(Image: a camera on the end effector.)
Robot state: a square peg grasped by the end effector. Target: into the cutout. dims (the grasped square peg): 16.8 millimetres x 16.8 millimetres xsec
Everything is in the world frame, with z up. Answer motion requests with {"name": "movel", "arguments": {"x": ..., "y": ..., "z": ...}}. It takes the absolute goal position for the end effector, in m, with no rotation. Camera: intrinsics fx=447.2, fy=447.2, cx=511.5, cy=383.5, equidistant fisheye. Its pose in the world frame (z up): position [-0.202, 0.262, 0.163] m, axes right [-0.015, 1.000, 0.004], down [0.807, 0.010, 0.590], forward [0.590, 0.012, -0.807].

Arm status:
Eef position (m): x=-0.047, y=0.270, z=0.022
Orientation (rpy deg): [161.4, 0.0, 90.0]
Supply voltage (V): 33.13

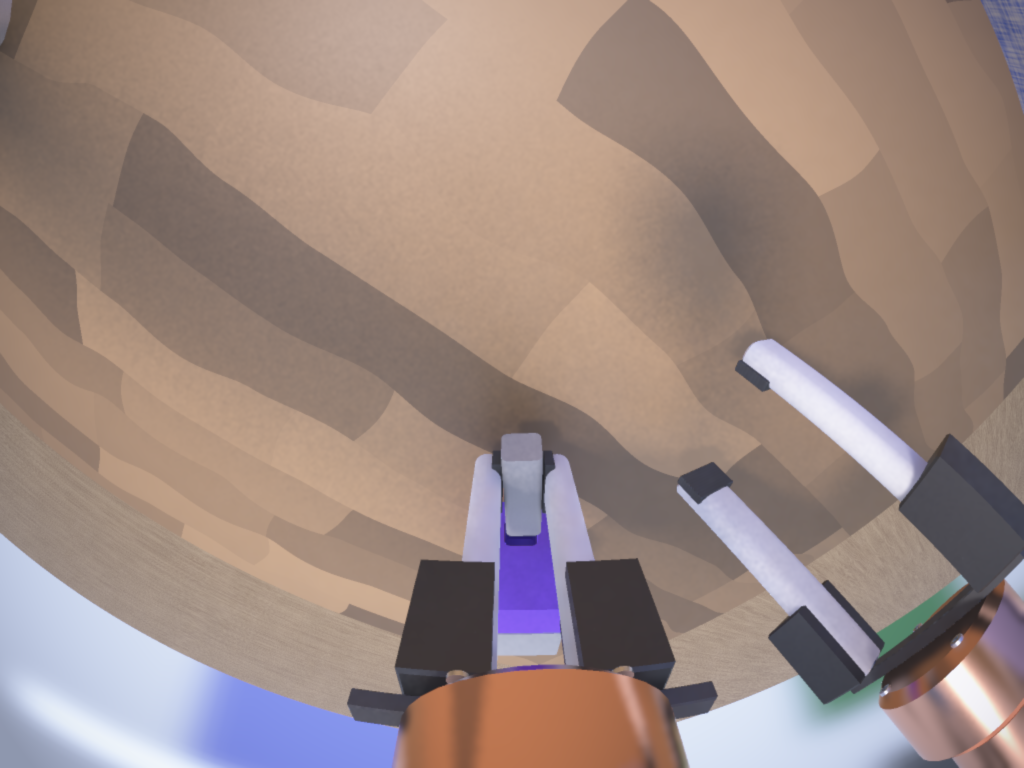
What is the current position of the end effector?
x=-0.047, y=0.270, z=0.022
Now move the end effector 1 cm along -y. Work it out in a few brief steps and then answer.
Now at x=-0.047, y=0.270, z=0.022
Move by x=0.000, y=-0.010, z=0.000
x: -0.047 + 0.000 = -0.047
y: 0.270 - 0.010 = 0.260
z: 0.022 + 0.000 = 0.022
So: {"name": "movel", "arguments": {"x": -0.047, "y": 0.260, "z": 0.022}}
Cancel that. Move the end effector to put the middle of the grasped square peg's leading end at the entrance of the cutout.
{"name": "movel", "arguments": {"x": -0.026, "y": 0.270, "z": 0.013}}
